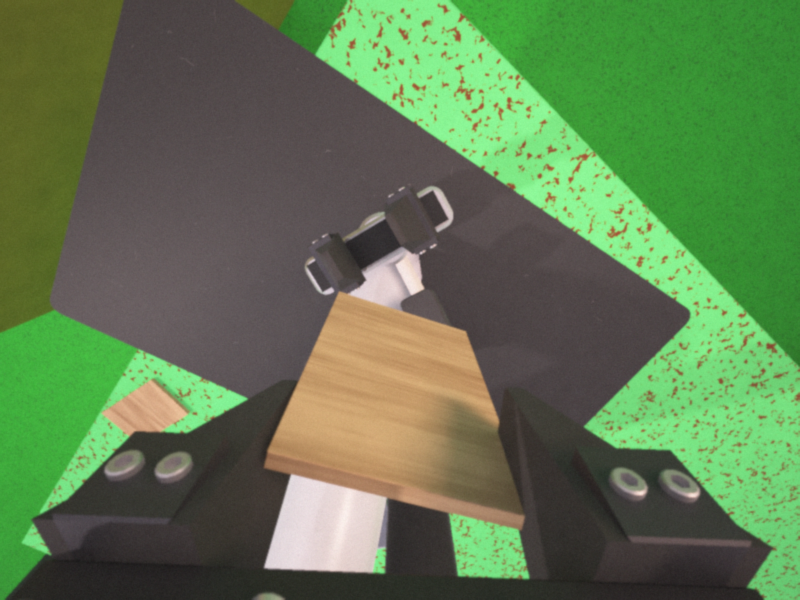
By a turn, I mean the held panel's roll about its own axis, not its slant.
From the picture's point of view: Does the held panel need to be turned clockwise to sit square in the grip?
No
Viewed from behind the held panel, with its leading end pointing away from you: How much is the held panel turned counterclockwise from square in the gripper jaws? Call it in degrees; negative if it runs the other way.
-17.8
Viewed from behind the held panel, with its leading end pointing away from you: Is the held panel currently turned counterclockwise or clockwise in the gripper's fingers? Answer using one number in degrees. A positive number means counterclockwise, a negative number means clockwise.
-17.8
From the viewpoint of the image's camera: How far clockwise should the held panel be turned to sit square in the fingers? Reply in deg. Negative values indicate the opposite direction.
-17.8
